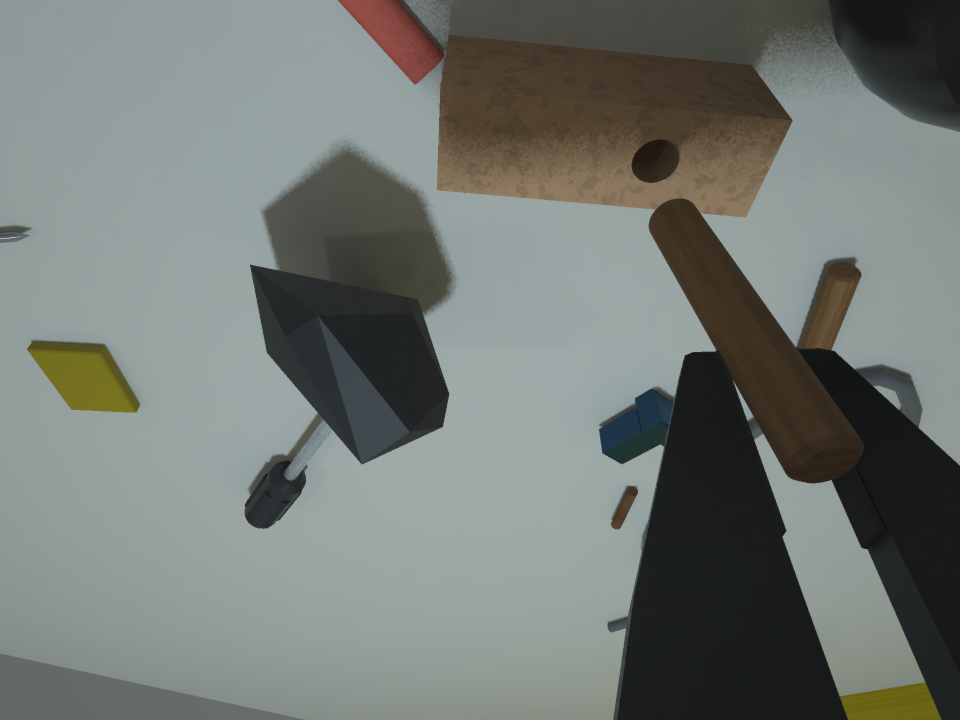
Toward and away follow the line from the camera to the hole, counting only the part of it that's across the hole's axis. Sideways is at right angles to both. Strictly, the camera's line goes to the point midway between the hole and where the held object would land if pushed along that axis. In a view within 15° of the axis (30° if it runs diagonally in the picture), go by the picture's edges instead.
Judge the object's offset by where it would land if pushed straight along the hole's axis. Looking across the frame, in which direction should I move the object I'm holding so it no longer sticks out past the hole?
To the right.
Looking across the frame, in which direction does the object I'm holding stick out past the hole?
To the left.
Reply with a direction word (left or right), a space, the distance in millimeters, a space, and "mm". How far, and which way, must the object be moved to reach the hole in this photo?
right 0.7 mm
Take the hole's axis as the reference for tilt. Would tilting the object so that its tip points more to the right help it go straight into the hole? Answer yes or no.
yes
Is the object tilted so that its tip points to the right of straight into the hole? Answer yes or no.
no
